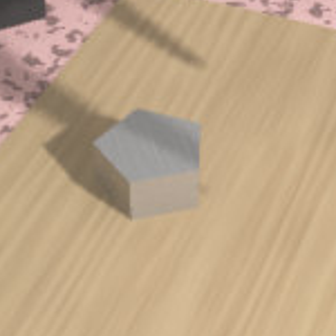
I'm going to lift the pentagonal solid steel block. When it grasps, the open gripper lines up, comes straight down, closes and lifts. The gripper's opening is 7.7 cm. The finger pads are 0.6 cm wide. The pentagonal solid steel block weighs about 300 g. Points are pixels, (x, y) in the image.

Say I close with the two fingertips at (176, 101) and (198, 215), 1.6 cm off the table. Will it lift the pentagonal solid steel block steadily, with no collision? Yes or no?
Yes
